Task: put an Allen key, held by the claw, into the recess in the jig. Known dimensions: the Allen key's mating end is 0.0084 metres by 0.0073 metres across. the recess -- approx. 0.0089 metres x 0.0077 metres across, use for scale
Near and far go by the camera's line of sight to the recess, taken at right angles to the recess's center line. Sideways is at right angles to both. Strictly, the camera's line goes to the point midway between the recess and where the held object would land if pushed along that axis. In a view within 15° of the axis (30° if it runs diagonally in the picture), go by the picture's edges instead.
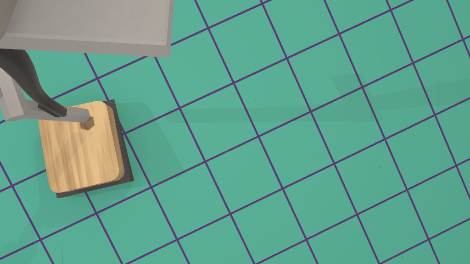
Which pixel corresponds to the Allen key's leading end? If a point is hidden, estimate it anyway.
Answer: (83, 115)
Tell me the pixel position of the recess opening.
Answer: (86, 122)
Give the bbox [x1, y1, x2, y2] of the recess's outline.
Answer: [79, 115, 93, 129]
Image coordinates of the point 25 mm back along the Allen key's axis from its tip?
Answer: (59, 112)
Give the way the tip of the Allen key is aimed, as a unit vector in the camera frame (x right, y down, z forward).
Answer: [0.01, 0.00, 1.00]
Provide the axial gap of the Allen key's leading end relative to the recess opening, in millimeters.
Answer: 11
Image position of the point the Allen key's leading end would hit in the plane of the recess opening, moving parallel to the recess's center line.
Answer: (91, 118)
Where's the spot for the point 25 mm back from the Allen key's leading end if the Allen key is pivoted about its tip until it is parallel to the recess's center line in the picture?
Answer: (62, 106)
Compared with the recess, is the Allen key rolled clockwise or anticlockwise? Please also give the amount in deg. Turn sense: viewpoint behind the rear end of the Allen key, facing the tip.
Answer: 6° anticlockwise
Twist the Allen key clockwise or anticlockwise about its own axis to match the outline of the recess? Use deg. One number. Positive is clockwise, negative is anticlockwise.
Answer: 6
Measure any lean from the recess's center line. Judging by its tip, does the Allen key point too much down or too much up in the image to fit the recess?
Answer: up
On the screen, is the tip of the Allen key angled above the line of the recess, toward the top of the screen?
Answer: Yes
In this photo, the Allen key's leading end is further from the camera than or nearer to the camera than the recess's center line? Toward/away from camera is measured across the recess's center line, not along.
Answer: Nearer
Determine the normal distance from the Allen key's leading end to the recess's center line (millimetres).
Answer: 3
